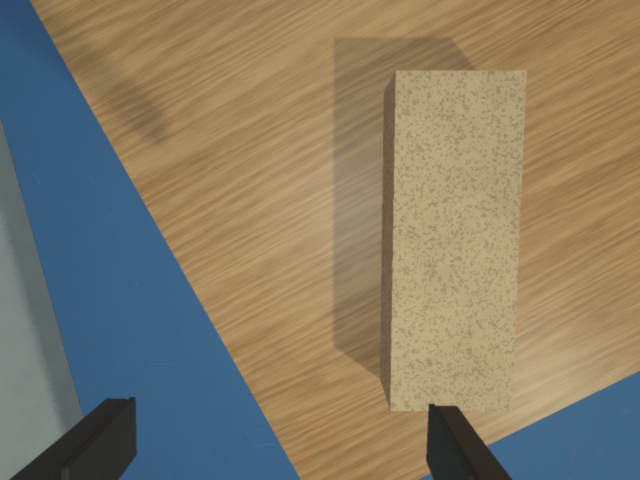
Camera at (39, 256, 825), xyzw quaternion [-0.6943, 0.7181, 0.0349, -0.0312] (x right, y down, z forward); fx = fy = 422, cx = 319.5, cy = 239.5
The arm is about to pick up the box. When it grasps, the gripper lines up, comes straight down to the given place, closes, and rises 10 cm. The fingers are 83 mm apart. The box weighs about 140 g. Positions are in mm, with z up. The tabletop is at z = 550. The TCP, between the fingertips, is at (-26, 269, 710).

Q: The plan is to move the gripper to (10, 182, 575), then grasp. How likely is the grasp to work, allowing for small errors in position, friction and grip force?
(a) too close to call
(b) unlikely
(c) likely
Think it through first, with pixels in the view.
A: Open fingertips: (377, 243) and (517, 246)
Their height above the table: 25 mm
Way in: clear.
The fingers overlap it by 19 mm from their tips.
Width at the pads: 69 mm
Once gripped, the pads press on it head-on.
Weight: about 140 g
Center of mass: (444, 243), 1 mm horizontally from the middle of where it's gripped
The pads can hold that.
Answer: c
